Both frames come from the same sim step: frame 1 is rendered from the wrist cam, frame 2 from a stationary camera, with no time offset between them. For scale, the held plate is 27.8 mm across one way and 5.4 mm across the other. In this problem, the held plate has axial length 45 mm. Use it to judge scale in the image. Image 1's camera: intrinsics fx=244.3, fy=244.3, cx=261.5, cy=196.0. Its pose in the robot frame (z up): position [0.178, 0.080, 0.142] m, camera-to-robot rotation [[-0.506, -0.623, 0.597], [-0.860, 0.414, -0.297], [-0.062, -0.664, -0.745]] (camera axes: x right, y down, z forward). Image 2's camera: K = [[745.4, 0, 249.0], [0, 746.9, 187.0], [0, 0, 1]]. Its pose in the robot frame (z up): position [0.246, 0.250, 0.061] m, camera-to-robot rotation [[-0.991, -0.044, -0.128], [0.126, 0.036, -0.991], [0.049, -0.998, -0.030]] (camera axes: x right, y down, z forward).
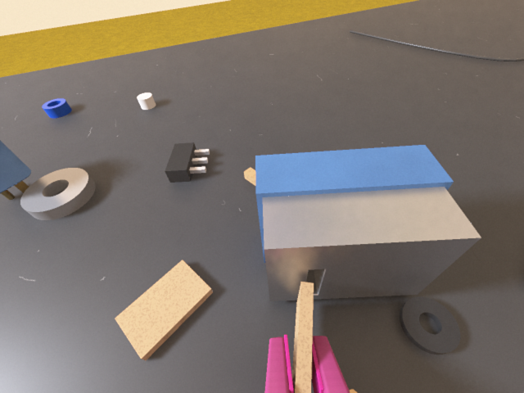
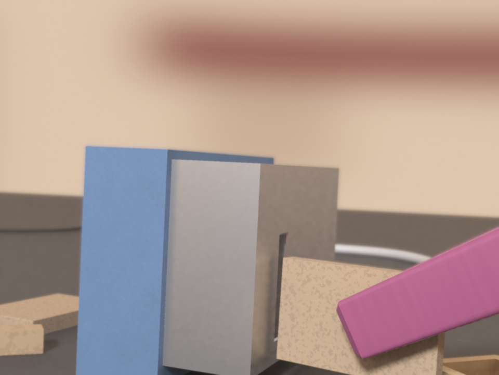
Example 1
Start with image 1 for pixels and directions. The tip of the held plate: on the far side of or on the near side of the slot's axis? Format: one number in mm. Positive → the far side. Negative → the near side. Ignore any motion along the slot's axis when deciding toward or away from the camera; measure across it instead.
+4.4

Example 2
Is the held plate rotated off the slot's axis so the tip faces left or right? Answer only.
Right

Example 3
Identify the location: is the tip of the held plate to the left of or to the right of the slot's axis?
Left

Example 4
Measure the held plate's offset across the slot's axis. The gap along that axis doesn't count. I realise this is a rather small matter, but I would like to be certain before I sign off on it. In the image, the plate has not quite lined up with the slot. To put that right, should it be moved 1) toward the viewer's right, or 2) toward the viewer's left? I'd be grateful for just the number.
1
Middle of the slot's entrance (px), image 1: x=313, y=283
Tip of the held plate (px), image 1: x=304, y=293
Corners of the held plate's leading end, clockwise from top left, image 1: x=301, y=281, x=313, y=282, x=307, y=303, x=296, y=302
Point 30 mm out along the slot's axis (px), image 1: x=326, y=359
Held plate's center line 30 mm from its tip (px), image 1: x=300, y=368
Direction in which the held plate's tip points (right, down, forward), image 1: [0.16, -0.75, 0.64]
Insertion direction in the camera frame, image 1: [-0.02, -0.75, 0.67]
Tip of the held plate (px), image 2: x=284, y=306
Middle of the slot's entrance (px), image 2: x=281, y=286
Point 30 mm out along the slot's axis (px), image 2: x=386, y=297
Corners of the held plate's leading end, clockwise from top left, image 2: x=282, y=257, x=292, y=256, x=285, y=355, x=275, y=358
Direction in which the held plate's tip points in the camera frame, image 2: [-0.84, -0.06, 0.53]
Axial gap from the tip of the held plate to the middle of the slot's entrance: 2.6 mm
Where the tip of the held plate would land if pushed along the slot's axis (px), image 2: x=275, y=305
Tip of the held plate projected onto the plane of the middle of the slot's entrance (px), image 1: x=303, y=288

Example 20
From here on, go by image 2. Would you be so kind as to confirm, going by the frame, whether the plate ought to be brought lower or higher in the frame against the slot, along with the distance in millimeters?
Higher, 5.7 mm
